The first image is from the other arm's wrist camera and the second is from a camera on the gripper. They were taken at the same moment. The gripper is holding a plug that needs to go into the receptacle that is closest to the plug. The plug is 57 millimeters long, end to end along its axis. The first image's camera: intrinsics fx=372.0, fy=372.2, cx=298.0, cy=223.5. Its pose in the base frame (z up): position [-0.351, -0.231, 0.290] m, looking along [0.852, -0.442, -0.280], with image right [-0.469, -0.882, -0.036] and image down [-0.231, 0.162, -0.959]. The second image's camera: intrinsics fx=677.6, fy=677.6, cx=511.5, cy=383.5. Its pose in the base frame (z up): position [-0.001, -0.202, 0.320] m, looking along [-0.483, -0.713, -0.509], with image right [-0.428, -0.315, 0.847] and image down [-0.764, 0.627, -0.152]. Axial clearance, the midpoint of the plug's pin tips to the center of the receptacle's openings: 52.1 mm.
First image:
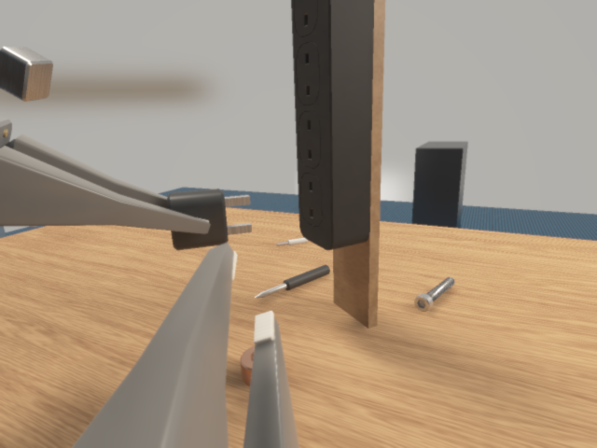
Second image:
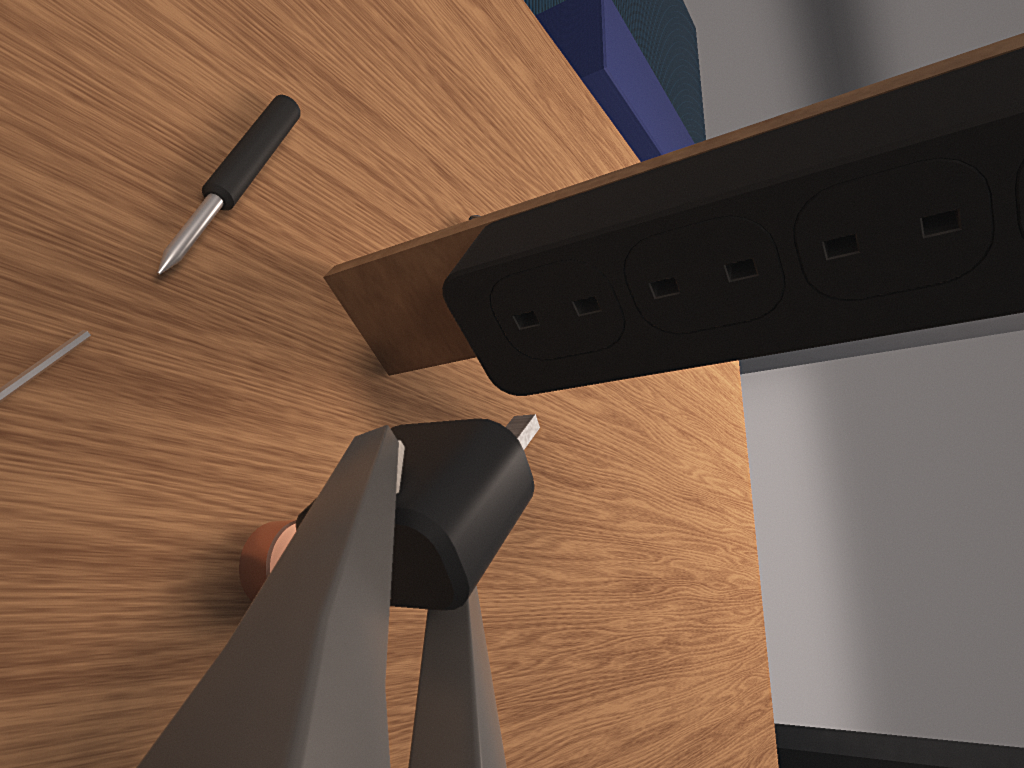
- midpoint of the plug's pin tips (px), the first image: x=250, y=213
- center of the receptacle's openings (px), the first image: x=310, y=199
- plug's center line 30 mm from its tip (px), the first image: x=209, y=218
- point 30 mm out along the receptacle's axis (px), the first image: x=277, y=205
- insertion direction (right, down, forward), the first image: [0.88, -0.16, 0.44]
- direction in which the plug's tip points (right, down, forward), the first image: [0.96, -0.11, 0.26]
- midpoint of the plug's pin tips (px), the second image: x=491, y=423
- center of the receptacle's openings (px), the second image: x=555, y=313
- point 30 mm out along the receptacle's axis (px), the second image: x=527, y=370
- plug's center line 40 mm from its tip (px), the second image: x=415, y=514
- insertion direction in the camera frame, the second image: [0.32, -0.63, 0.71]
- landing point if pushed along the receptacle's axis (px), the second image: x=545, y=315
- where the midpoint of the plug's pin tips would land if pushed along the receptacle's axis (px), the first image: x=310, y=204
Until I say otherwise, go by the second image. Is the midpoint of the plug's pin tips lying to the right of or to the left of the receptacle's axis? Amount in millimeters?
left, 3 mm
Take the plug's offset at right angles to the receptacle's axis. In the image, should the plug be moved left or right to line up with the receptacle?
Right
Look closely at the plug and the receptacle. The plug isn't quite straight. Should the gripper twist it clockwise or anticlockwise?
anticlockwise
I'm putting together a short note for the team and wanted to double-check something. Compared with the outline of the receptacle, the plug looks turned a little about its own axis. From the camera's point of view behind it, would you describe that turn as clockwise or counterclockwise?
Clockwise
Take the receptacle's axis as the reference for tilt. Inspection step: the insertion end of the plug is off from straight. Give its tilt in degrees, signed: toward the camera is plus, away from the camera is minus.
-8.5°
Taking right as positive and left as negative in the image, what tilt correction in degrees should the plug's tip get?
-8.5°
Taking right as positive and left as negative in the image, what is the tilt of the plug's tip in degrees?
8.5°
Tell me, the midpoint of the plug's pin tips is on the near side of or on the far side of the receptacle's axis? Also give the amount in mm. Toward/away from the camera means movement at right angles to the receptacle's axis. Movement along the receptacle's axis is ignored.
far side, 3 mm
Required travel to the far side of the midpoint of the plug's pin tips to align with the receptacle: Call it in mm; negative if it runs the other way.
-3
